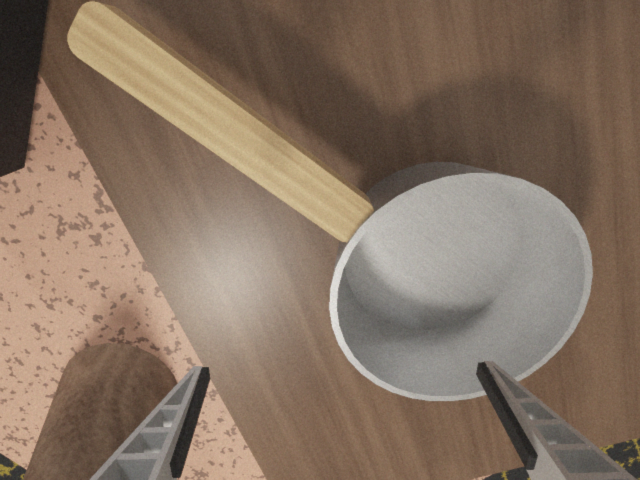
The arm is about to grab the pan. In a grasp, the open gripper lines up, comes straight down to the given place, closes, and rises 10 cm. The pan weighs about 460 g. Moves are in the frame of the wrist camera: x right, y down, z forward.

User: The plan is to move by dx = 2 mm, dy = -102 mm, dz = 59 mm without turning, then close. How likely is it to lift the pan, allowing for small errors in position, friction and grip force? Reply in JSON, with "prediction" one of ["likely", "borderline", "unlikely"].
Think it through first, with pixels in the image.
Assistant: Open fingertips: (249, 103) and (434, 103)
Their height above the table: 30 mm
Way in: a finger hits the pan at (238, 105).
Answer: {"prediction": "unlikely"}

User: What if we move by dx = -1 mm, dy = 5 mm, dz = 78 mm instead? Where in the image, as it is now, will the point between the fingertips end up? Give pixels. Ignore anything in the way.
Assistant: (334, 331)

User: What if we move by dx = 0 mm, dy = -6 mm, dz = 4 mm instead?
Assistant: (343, 346)

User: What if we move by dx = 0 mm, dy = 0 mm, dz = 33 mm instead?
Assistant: (339, 344)

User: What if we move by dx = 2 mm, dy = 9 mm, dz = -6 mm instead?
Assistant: (351, 404)

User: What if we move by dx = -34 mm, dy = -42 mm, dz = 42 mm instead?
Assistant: (255, 236)

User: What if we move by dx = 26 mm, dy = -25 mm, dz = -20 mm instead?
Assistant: (447, 297)

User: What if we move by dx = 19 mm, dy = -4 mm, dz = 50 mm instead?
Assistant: (381, 325)
